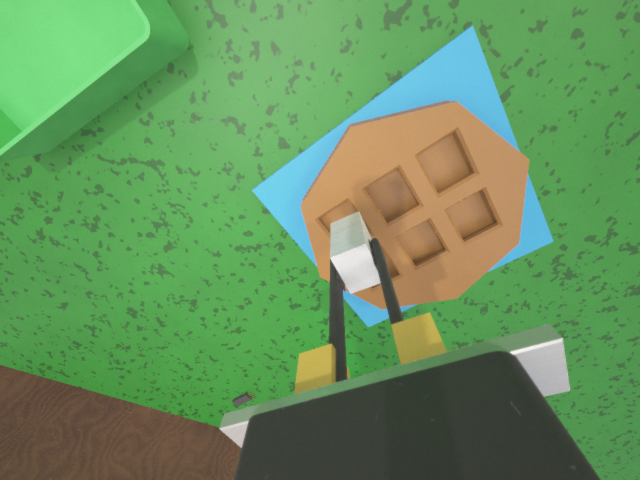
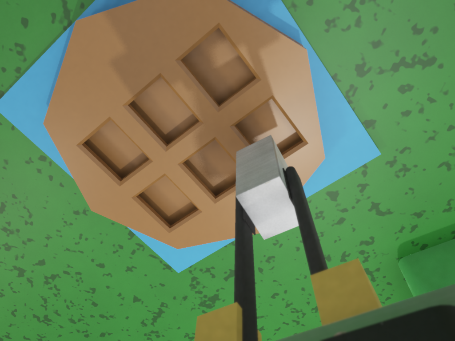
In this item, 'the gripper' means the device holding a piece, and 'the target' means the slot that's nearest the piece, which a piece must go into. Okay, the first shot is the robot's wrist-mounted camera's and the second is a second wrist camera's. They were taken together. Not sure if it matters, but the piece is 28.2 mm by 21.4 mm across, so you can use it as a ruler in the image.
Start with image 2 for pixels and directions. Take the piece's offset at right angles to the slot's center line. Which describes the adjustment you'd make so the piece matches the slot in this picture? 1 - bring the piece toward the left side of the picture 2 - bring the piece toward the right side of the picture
2

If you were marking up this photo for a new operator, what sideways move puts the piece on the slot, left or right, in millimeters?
Right, 5.2 mm

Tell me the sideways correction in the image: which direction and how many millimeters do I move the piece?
Right, 5.2 mm

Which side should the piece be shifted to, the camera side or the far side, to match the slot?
The camera side, 6.2 mm.

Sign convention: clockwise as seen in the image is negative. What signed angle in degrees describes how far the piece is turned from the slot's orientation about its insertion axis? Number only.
-9

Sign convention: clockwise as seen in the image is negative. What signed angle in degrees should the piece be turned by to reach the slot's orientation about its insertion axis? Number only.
9
